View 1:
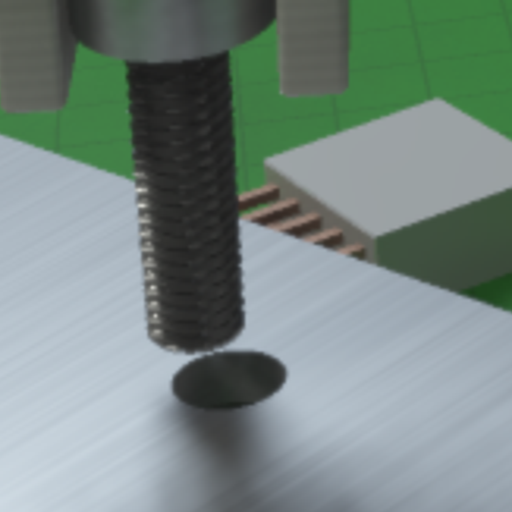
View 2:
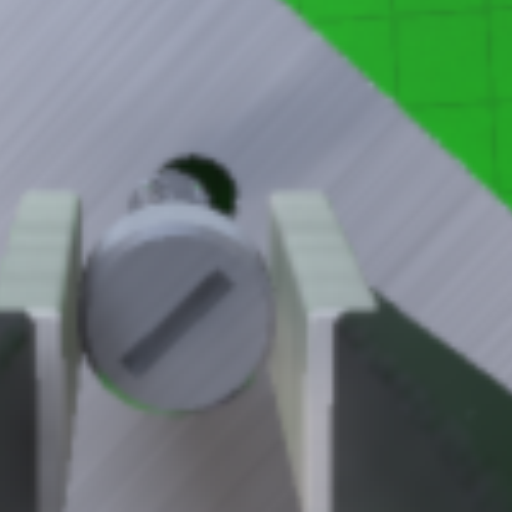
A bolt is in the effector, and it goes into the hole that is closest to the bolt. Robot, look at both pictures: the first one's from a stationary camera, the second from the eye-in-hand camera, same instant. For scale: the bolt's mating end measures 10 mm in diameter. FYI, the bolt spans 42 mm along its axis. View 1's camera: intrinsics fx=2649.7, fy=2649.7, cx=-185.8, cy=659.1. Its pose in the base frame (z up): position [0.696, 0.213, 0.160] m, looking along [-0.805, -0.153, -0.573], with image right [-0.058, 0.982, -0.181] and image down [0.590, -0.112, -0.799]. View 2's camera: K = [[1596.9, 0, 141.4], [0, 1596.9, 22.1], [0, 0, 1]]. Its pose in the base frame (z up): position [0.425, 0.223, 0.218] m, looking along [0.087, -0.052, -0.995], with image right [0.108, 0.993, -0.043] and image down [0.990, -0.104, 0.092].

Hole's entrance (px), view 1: (228, 379)
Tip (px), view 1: (195, 329)
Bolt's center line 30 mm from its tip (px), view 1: (176, 51)
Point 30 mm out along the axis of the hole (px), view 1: (199, 102)
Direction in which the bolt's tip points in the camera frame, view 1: [0.15, 0.77, 0.62]
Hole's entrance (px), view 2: (192, 200)
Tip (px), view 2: (169, 210)
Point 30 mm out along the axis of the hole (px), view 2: (189, 259)
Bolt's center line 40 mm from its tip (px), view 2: (176, 316)
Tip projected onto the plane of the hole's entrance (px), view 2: (170, 200)
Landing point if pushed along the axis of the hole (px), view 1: (201, 381)

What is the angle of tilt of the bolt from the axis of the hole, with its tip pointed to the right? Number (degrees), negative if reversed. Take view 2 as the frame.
-2

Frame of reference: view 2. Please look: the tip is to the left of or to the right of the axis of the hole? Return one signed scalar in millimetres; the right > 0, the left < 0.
-2.7

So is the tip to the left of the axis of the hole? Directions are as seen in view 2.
Yes

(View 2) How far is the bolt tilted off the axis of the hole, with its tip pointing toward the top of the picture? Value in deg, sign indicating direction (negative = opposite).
2

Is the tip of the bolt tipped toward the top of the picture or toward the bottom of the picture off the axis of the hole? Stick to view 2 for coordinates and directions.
Up

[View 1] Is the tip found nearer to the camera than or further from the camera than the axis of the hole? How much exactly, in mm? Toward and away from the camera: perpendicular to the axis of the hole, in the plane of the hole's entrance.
Further, 0.3 mm

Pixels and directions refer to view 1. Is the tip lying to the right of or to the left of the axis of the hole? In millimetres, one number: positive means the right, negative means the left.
-2.7

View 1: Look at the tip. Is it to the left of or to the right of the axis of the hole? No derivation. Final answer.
Left
